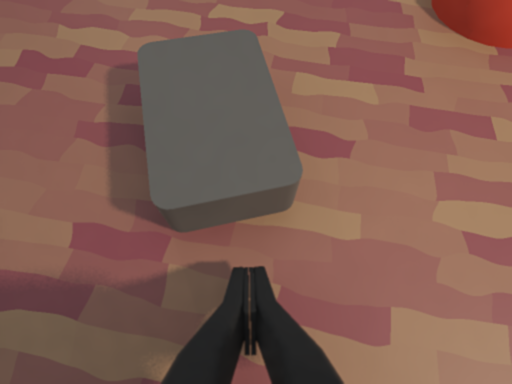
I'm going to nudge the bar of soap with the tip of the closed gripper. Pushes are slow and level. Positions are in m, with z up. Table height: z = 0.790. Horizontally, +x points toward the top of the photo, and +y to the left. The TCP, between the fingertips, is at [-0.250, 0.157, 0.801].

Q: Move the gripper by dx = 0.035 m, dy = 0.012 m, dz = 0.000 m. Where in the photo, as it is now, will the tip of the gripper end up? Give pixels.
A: [221, 195]

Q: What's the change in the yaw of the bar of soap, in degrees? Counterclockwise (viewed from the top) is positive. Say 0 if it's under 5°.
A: 0

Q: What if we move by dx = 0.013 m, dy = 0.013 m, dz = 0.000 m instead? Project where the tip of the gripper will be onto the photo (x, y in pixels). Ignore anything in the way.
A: [215, 248]

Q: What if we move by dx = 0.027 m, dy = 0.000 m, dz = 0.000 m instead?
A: [249, 213]

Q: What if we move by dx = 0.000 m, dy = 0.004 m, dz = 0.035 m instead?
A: [234, 261]
